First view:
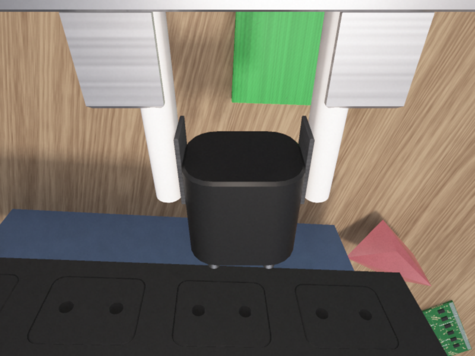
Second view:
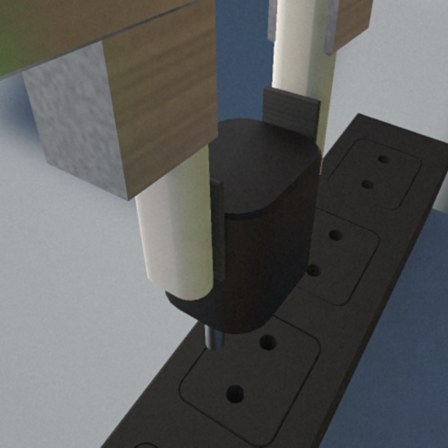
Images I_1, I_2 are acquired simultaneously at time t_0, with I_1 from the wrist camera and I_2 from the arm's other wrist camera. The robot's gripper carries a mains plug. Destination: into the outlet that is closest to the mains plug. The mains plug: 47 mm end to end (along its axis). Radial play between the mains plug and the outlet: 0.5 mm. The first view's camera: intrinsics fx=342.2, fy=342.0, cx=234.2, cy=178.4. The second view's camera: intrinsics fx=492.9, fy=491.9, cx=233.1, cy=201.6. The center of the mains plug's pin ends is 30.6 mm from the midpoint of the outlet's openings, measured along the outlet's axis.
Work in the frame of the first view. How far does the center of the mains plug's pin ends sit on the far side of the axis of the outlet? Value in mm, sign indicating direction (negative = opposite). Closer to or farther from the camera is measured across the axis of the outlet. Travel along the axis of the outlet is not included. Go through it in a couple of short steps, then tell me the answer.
The first view: leading end at [241, 264], outlet at [221, 310]
The second view: leading end at [237, 317], outlet at [252, 367]
Let g be the gap along the axis, d the offset away from the first view's camera, and s the offset to the right in the first view
s ≈ 4.6 mm
In the first view it looks 15.9 mm out along the axis: 0.59 g + 0.81 d - 0.02 s = 15.9
In the second view it looks 11.3 mm out along the axis: 0.44 g - 0.51 d - 0.74 s = 11.3
Solving: g = 30.5 mm, d = -2.5 mm
Answer: -2.5
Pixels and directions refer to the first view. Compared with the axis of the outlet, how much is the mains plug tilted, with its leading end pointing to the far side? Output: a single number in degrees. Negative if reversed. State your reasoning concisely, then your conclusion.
If it were straight, the mains plug would be seen about 43° from end-on
It's seen about 38° from end-on
Its tail end leans 43 - 38 = 5° to the near side, so its leading end points to the far side
Answer: +5
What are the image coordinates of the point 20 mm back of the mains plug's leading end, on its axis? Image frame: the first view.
[241, 224]
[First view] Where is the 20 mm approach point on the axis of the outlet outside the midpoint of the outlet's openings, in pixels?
[226, 277]
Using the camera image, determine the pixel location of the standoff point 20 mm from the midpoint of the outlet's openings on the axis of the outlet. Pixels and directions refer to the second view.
[255, 332]
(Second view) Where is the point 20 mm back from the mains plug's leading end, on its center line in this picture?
[238, 259]
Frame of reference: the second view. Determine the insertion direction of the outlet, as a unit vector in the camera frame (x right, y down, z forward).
[-0.01, 0.70, 0.71]
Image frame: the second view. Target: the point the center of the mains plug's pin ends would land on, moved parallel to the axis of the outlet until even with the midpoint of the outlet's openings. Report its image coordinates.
[235, 373]
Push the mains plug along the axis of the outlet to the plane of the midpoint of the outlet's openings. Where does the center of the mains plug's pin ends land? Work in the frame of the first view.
[232, 318]
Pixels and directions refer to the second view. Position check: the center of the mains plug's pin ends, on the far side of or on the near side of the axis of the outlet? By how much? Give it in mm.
2.3 mm to the near side
